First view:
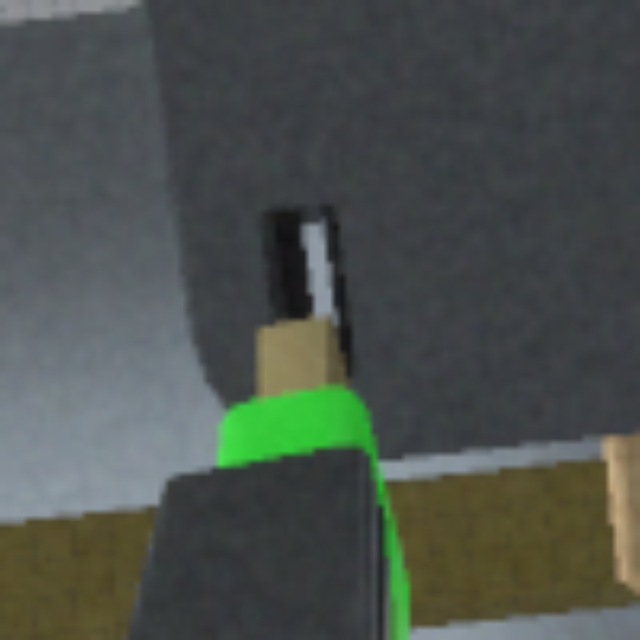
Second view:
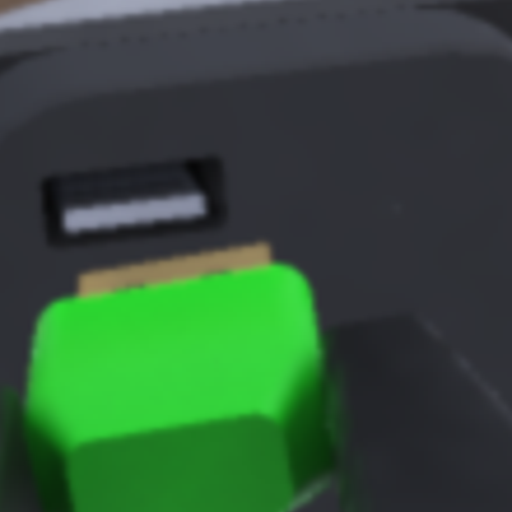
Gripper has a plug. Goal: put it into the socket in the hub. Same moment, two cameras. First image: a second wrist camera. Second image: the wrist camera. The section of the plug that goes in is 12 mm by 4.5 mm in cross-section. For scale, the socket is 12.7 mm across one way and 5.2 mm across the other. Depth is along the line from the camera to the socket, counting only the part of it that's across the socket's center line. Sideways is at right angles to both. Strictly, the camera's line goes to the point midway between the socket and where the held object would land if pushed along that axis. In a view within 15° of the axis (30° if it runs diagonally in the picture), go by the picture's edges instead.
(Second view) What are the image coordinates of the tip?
(179, 292)

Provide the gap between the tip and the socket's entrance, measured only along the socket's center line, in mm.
19.7 mm

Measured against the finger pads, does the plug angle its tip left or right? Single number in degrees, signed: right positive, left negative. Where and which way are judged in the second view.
0

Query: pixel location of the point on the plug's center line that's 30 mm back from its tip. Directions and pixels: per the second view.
(179, 450)

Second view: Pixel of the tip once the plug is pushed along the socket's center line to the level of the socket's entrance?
(137, 217)

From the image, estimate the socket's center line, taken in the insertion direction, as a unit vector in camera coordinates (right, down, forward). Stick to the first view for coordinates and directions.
[0.02, -0.46, 0.89]

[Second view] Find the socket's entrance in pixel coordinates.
(134, 202)

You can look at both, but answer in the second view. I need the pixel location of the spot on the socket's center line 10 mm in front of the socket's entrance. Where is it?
(155, 238)

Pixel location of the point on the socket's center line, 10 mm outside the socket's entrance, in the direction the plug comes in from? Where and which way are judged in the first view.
(304, 349)

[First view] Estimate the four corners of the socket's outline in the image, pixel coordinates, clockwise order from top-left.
(257, 210), (334, 202), (357, 378), (282, 387)

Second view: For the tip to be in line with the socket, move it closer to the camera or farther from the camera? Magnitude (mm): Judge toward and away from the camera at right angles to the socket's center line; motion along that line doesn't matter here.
closer, 1.0 mm

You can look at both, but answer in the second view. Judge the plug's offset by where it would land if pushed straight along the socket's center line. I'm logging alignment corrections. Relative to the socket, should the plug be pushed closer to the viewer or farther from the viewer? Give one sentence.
It should be pushed closer to the viewer.

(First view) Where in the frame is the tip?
(316, 402)

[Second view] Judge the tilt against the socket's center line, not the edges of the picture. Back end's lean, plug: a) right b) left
b

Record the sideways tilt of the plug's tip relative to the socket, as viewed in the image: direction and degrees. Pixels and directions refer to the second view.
Right, 8°

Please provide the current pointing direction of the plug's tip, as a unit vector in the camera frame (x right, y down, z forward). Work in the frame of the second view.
[0.03, -0.34, 0.94]

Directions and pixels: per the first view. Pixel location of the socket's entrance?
(308, 296)

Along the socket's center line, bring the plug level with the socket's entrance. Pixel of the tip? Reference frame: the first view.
(323, 293)

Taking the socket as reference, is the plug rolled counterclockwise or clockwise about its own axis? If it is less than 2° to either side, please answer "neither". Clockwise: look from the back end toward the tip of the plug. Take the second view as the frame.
counterclockwise
